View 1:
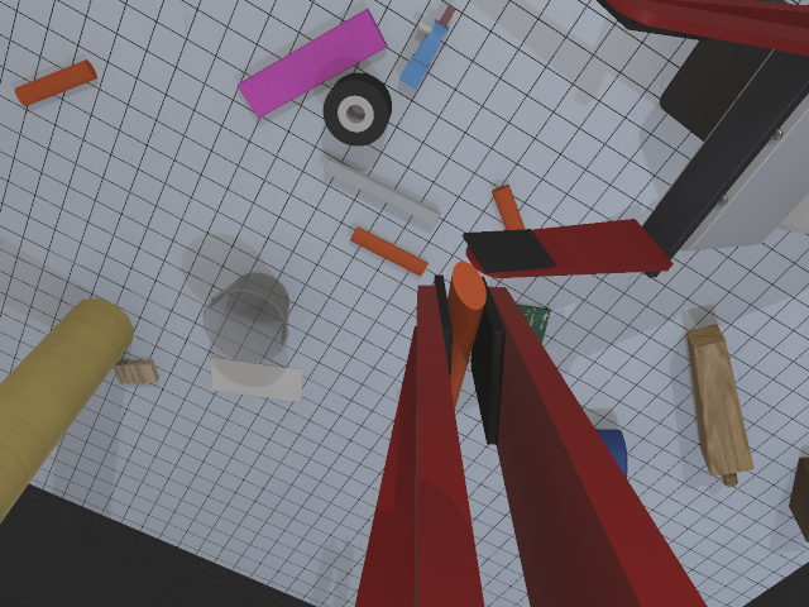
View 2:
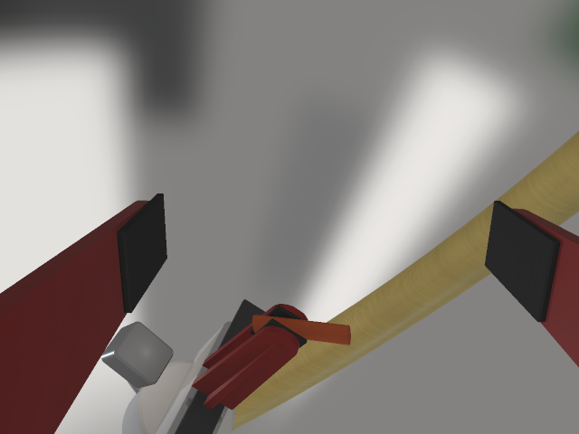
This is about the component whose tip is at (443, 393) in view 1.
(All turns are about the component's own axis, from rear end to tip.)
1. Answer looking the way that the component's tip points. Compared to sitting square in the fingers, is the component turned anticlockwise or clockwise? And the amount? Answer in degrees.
anticlockwise, 16 degrees

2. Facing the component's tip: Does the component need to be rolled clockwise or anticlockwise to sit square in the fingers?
anticlockwise
